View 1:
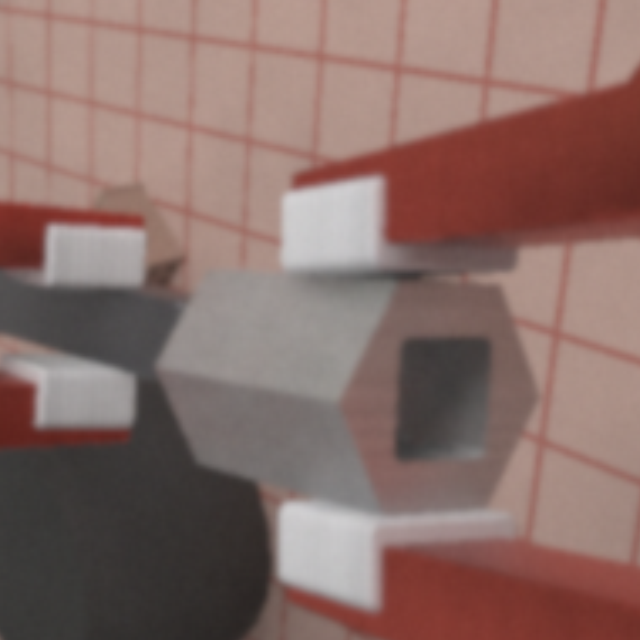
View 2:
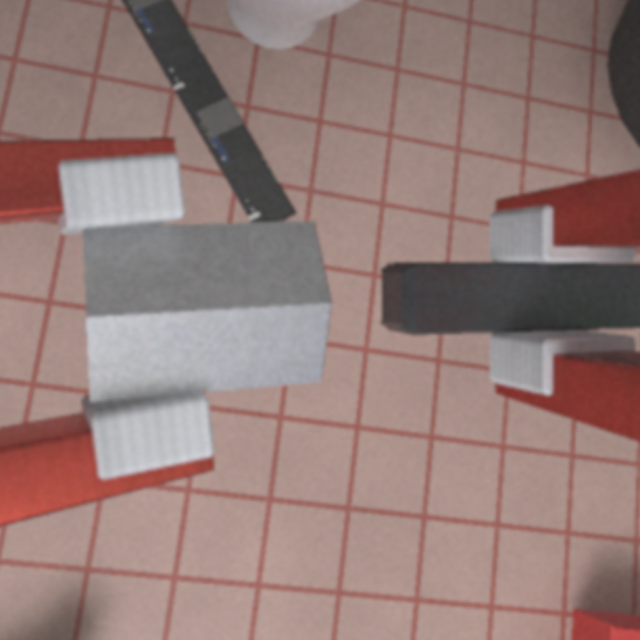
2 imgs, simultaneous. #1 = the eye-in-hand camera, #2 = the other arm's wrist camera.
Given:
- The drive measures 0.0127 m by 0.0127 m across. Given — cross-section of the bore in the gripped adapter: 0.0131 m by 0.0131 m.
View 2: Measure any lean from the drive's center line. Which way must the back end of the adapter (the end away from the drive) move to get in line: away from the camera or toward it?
Toward it
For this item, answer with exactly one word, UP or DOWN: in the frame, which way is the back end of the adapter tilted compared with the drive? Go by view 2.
DOWN
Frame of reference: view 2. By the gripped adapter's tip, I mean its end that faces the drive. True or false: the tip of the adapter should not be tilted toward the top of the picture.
True
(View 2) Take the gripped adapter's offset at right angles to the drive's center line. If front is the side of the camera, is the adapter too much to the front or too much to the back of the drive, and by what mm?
Too much to the front, 7.5 mm.
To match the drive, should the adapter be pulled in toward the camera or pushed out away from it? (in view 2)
Pushed out
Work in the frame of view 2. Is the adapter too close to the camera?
Yes.
